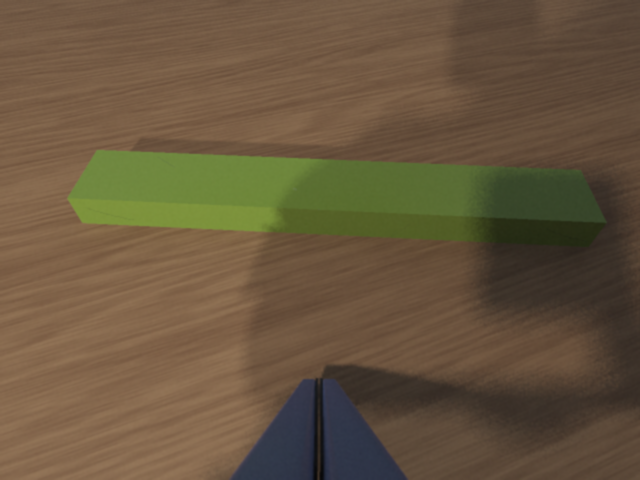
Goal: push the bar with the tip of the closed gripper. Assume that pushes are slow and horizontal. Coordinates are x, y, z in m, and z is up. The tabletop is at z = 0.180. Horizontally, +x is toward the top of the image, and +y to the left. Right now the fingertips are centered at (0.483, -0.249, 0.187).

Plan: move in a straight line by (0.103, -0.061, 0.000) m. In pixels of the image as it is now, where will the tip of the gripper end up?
(471, 138)

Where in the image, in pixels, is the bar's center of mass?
(332, 196)

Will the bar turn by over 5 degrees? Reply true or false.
true

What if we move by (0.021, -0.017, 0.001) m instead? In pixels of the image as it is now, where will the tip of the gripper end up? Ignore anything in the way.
(378, 315)

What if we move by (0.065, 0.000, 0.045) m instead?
(319, 86)
